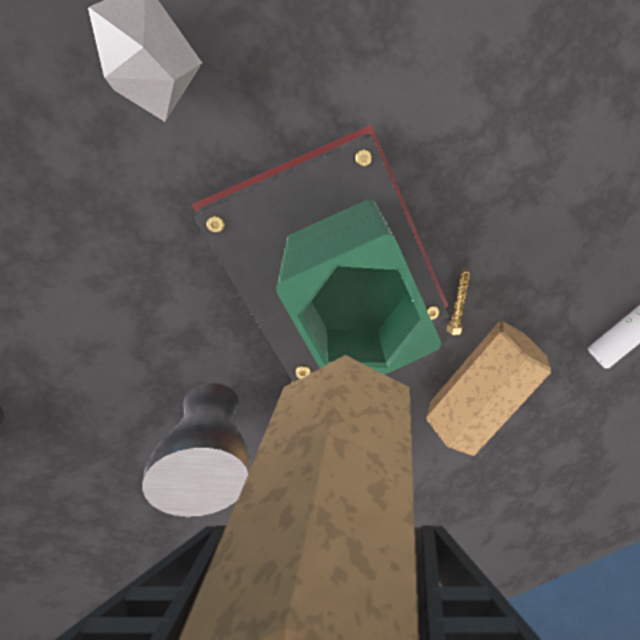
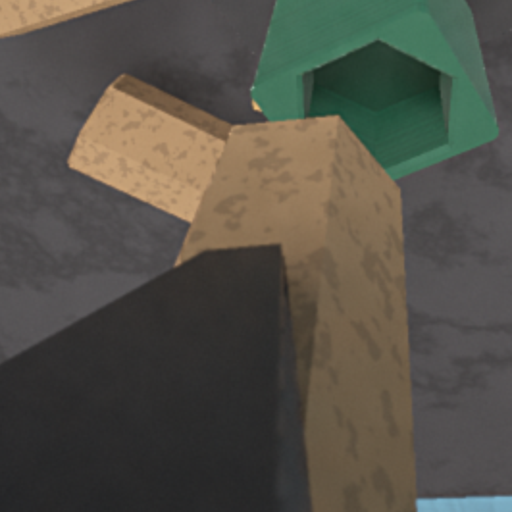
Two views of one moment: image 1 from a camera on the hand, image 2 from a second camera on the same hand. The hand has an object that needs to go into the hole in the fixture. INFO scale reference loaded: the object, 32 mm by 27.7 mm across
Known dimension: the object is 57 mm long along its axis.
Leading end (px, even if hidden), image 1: (348, 414)
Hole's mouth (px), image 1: (363, 318)

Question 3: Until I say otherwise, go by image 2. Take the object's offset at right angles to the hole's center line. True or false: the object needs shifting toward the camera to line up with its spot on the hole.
False
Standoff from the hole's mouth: 24.5 mm
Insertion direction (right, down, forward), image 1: [-0.17, -0.30, 0.94]
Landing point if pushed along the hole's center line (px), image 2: (313, 94)

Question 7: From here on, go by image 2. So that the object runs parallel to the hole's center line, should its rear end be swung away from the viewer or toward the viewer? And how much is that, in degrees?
Away, 10°

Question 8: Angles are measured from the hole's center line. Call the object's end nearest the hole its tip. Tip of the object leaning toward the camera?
No

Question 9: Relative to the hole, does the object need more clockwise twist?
No.

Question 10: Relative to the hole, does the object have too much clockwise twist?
Yes.
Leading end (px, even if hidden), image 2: (299, 194)
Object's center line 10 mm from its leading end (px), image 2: (291, 238)
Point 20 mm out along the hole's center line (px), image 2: (376, 193)
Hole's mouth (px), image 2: (376, 113)
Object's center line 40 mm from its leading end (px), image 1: (318, 593)

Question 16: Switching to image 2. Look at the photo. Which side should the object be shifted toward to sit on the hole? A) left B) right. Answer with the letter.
B

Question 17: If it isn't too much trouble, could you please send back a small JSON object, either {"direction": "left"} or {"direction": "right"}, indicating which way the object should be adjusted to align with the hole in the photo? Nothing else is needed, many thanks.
{"direction": "right"}
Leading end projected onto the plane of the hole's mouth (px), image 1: (342, 357)
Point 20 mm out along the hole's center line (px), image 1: (371, 357)

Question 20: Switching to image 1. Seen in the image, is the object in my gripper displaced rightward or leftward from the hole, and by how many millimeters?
Leftward, 7.0 mm

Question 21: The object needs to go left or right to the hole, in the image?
Right
